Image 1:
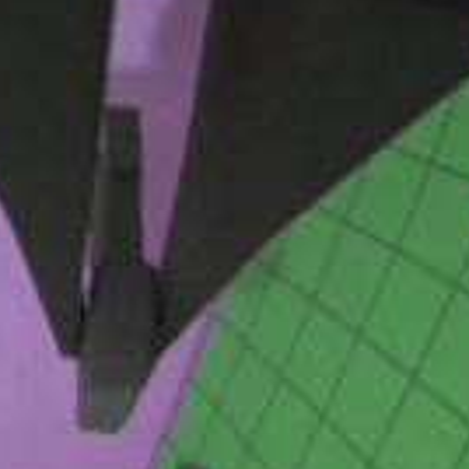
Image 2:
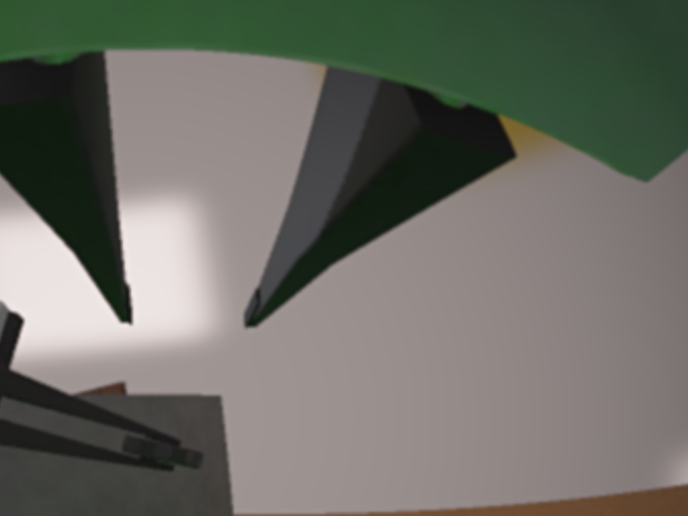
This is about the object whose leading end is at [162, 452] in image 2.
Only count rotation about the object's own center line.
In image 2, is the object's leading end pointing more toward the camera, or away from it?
toward
